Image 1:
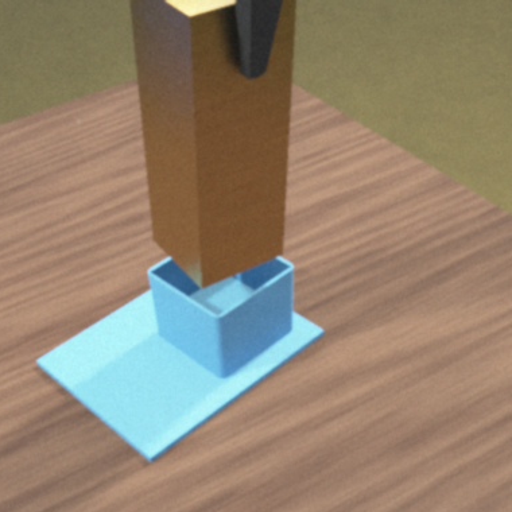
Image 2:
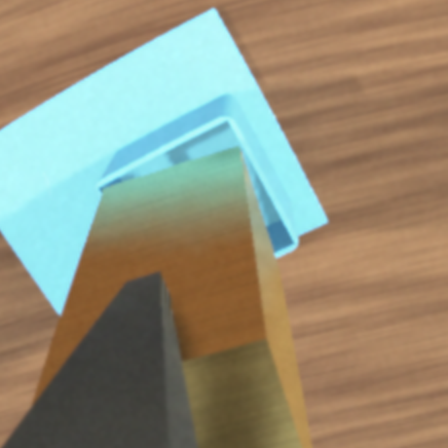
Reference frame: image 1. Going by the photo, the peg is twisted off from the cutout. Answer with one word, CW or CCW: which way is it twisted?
CW
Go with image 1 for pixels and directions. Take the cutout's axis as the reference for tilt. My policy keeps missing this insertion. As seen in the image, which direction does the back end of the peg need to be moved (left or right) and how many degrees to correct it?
Left, 3 degrees
